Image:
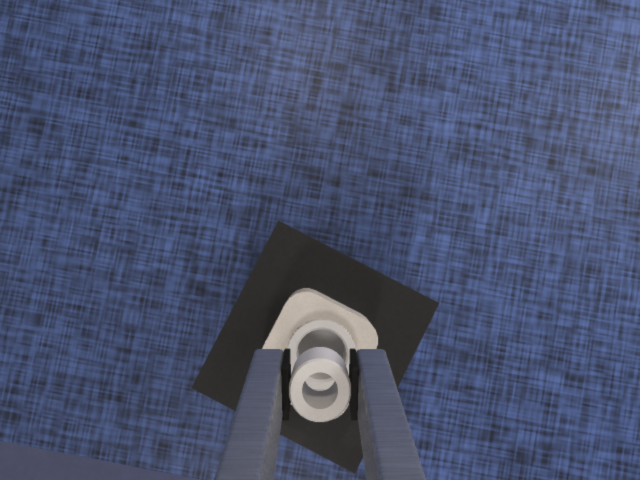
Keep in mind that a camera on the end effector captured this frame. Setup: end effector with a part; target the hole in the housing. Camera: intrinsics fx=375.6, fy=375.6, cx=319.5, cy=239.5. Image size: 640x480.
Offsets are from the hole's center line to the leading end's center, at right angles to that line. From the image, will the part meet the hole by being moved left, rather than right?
No
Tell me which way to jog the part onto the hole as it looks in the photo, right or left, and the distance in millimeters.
Right, 1 millimeter
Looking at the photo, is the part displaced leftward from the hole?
Yes
